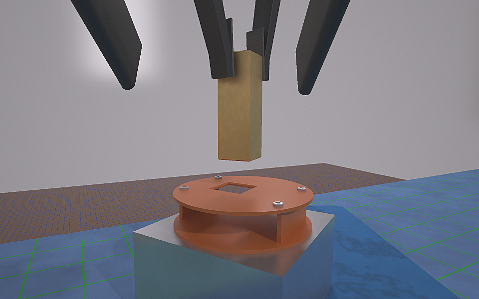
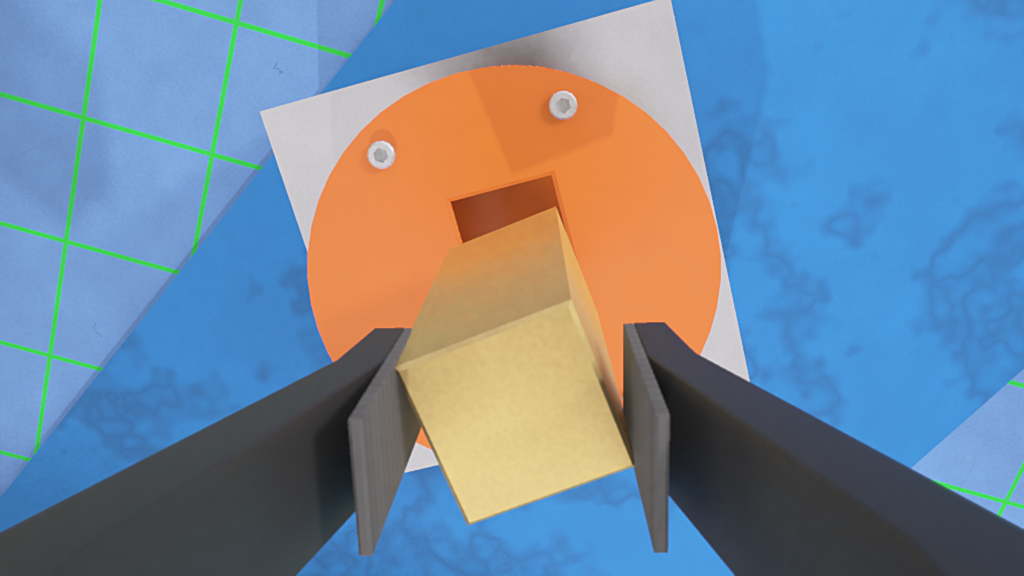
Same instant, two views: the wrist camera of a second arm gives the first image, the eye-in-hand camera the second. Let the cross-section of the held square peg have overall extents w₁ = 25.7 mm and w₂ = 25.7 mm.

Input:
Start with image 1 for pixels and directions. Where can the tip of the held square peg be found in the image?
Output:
(240, 158)

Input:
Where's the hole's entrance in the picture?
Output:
(233, 187)

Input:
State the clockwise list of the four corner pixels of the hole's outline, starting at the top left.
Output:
(210, 188), (228, 182), (256, 186), (239, 193)

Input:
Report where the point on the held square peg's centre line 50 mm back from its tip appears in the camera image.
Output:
(240, 93)

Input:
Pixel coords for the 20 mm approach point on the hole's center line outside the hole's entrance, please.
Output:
(234, 162)

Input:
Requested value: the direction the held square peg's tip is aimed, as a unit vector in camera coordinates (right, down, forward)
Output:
[0.00, 0.99, 0.11]

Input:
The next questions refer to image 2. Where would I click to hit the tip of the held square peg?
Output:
(523, 279)

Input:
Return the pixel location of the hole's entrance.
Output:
(513, 239)

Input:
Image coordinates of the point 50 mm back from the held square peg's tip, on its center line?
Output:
(520, 350)

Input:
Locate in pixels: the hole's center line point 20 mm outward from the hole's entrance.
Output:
(511, 257)

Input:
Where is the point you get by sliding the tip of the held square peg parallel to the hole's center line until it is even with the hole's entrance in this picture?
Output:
(524, 256)

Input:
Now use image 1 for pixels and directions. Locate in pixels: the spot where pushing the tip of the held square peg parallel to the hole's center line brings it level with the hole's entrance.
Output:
(240, 187)

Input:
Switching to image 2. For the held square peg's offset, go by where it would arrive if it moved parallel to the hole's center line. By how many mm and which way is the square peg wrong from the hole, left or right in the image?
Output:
2.7 mm right

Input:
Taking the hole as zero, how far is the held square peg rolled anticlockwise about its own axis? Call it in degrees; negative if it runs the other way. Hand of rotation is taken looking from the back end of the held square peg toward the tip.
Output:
+7.1

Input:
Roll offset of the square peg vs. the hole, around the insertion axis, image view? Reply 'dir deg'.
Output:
ccw 7.1

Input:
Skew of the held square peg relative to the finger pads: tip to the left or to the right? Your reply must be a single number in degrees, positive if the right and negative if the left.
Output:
-0.8

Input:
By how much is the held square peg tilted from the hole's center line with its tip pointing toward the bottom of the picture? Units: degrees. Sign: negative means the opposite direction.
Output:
+0.6

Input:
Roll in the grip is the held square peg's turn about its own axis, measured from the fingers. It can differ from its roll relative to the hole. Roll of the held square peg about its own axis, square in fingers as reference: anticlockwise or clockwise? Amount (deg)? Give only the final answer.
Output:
Anticlockwise, 20.2°

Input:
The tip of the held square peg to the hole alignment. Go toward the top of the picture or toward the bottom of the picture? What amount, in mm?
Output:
Up, 4.4 mm

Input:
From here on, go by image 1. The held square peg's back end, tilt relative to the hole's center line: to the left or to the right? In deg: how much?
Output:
Left, 0.4°
